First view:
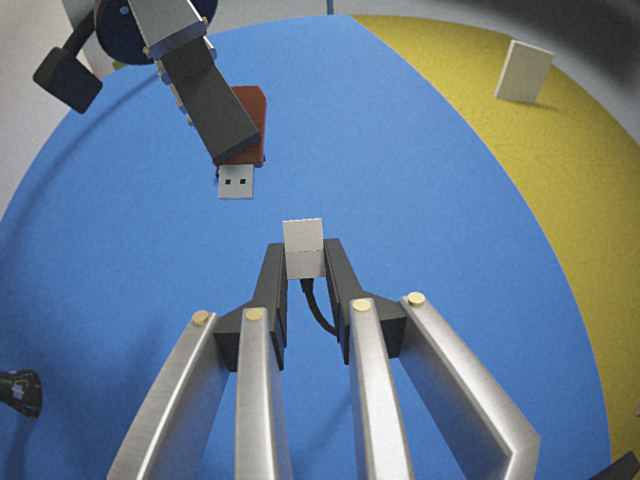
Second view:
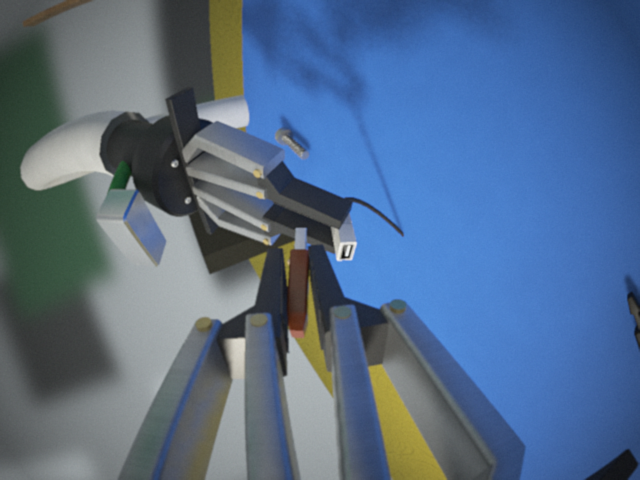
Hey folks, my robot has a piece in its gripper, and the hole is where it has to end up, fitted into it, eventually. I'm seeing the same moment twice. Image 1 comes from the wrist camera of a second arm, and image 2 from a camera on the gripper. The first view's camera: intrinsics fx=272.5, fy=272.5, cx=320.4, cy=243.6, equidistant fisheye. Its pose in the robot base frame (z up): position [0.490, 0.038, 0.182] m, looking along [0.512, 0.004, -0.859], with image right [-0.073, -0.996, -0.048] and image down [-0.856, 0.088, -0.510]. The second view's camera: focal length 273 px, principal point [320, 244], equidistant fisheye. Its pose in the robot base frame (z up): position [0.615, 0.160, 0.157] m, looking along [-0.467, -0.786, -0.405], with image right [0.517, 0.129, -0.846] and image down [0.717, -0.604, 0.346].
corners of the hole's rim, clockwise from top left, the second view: [343, 245], [353, 244], [349, 258], [340, 258]
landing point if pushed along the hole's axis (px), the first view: [236, 213]
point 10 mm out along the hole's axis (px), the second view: [349, 268]
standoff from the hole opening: 5.2 mm

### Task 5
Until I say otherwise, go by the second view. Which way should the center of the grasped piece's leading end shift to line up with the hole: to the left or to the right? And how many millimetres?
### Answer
right, 20.2 mm

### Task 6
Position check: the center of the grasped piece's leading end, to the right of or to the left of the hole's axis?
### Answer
left
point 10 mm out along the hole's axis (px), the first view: [300, 198]
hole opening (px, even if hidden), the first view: [301, 221]
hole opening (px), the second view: [346, 252]
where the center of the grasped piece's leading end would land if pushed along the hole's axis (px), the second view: [300, 226]
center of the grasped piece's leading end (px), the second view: [301, 235]
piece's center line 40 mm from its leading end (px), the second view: [297, 324]
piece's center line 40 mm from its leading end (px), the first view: [244, 97]

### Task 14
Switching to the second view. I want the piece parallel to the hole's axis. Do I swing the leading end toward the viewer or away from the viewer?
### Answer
away

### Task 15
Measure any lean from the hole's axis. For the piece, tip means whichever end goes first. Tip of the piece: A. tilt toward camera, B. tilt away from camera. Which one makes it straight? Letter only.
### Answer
B

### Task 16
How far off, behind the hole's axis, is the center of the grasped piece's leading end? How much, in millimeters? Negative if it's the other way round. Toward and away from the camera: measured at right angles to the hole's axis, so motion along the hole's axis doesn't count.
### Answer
-26.0

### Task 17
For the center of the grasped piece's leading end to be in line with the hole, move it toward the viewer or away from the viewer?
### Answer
away
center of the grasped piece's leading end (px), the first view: [236, 199]
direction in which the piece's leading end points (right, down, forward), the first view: [-0.01, 1.00, 0.00]

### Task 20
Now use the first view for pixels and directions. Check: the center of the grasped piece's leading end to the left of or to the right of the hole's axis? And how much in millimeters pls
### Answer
left, 24.8 mm

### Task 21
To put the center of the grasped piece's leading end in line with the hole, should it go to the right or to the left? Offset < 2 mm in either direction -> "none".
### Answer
right
